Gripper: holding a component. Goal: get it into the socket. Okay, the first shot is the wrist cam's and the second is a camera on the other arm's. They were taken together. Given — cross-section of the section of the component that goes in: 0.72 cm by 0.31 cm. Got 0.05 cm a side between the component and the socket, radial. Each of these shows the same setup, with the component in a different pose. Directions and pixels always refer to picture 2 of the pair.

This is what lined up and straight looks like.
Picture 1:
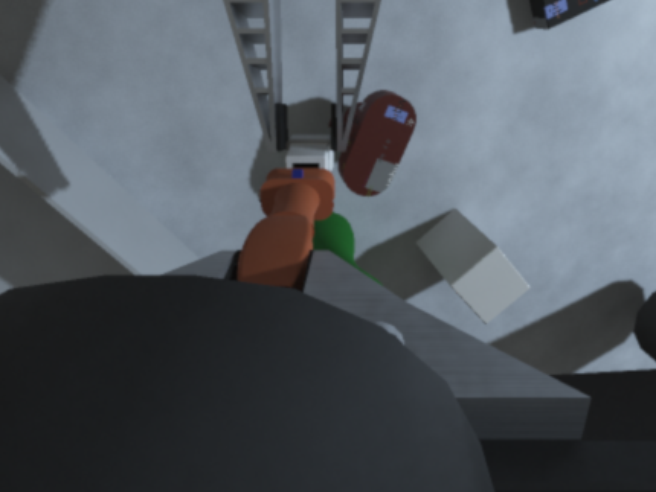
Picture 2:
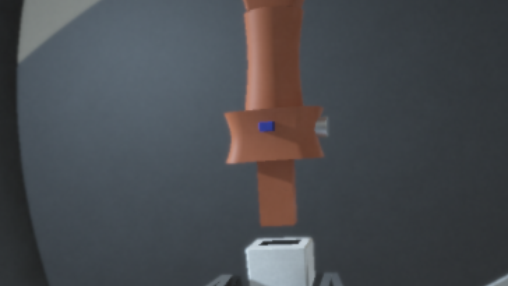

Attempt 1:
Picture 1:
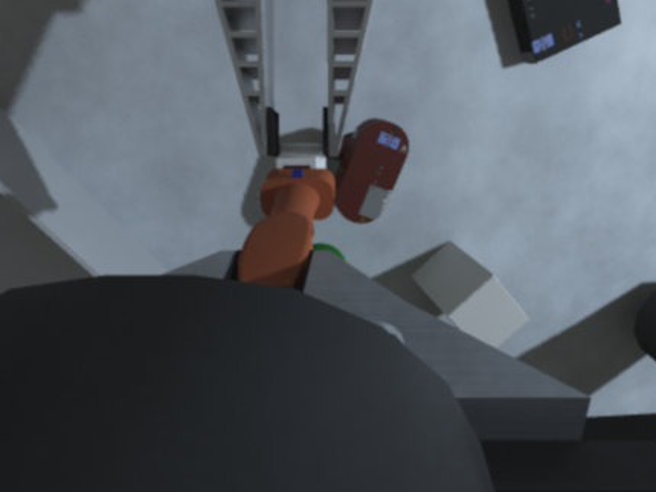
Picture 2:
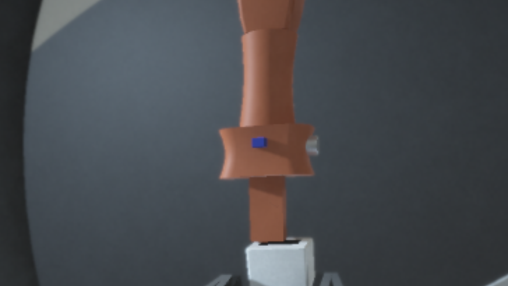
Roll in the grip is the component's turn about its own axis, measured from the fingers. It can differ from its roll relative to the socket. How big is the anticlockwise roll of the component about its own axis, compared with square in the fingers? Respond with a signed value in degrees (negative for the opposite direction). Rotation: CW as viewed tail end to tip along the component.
0

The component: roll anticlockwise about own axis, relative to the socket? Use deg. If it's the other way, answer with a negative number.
0

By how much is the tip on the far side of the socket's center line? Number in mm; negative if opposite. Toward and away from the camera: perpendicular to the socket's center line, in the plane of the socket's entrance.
1

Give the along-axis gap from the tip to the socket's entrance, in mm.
0 mm

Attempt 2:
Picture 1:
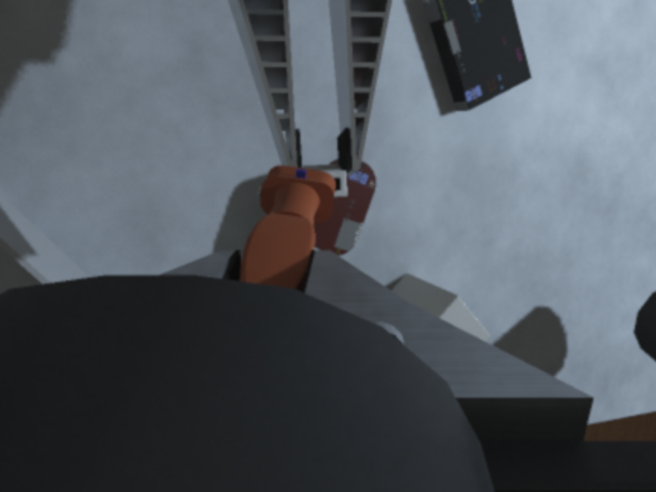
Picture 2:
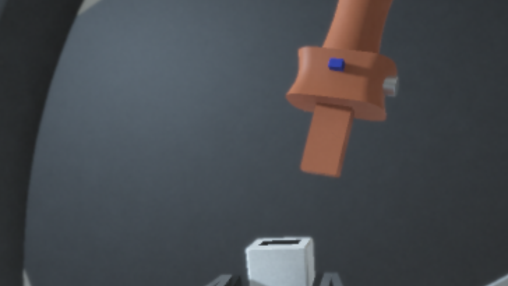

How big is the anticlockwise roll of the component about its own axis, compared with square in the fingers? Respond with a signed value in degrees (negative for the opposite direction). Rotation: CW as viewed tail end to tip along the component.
-9

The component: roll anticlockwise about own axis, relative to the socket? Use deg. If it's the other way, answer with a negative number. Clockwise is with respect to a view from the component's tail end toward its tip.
-9

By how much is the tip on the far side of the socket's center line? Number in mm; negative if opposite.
-7

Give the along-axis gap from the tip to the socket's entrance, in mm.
15 mm

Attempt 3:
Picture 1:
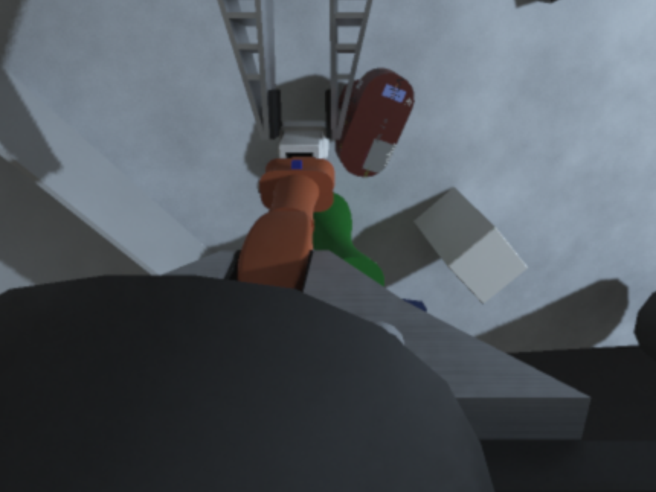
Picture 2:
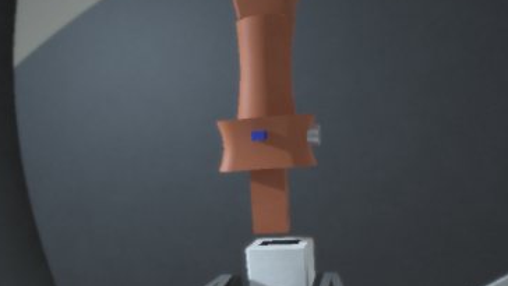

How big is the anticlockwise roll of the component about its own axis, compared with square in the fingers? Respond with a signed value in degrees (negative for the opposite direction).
0

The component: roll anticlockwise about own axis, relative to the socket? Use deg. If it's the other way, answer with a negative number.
0

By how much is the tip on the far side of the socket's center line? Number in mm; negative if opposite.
0

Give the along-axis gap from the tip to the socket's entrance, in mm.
2 mm

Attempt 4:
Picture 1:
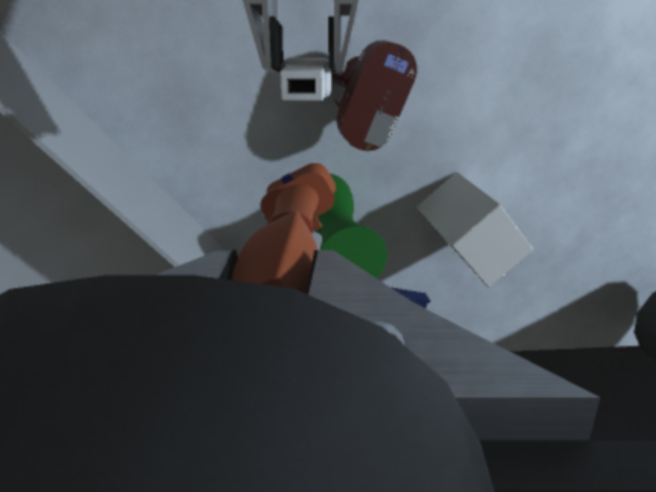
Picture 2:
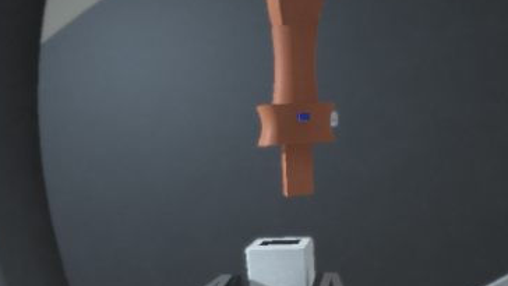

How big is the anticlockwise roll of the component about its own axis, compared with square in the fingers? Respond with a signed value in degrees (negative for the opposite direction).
27

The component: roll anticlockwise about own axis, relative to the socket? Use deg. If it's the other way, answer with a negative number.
27

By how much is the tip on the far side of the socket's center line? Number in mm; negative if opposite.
26

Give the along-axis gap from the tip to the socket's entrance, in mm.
7 mm

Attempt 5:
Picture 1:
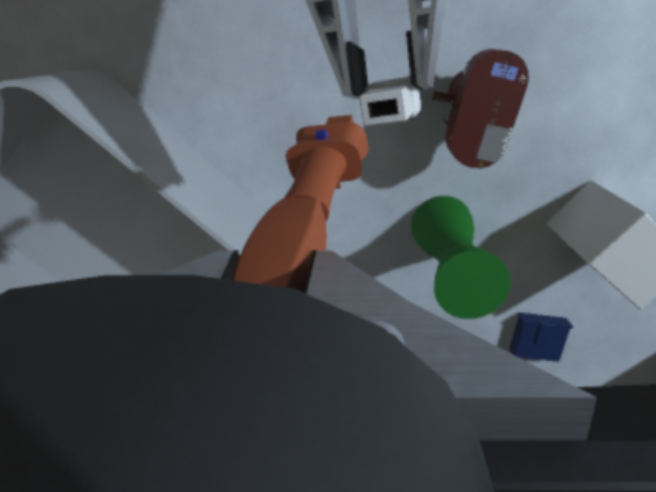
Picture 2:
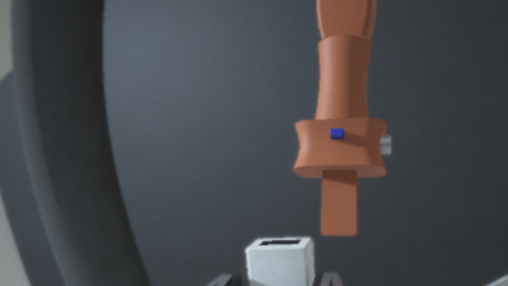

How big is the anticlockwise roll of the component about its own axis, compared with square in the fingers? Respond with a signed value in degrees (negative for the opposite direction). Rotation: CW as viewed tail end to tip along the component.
11

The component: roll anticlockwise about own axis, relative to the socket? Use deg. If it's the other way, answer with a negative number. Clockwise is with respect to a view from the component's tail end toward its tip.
-2

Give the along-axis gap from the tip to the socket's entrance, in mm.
1 mm
